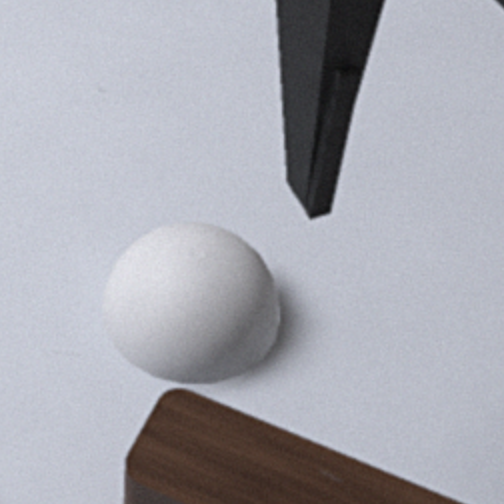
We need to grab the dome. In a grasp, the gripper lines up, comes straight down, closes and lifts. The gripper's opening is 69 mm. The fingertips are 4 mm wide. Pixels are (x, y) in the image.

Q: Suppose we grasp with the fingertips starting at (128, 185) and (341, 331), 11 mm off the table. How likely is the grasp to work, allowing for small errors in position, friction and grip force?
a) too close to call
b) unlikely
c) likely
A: b
